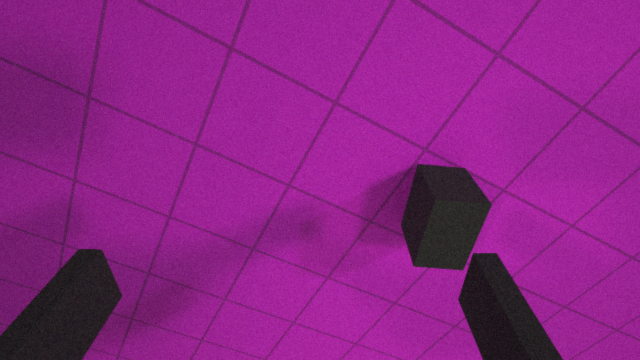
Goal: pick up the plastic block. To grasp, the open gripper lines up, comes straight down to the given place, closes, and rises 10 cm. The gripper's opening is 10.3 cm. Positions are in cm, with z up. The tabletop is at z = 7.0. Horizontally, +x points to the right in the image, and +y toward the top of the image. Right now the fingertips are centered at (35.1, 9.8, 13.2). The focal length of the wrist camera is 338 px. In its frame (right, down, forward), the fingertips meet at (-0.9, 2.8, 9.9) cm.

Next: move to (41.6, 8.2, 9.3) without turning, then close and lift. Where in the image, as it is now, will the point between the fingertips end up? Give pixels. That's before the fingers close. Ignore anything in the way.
(454, 232)

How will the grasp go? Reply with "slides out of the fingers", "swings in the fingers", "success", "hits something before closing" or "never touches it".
success
